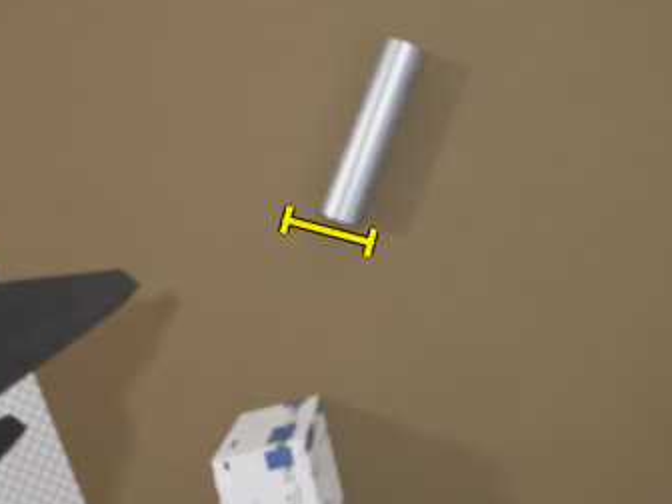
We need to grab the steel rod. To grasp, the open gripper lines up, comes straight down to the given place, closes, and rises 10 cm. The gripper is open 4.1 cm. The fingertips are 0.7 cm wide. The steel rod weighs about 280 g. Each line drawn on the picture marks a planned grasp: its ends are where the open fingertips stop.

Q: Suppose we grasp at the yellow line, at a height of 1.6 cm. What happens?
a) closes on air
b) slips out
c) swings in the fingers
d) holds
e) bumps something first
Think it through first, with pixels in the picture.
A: Open fingertips: (286, 219) and (370, 242)
Way in: clear.
Between the pads: nothing. They close 0.3 cm to the side of it.
Answer: a
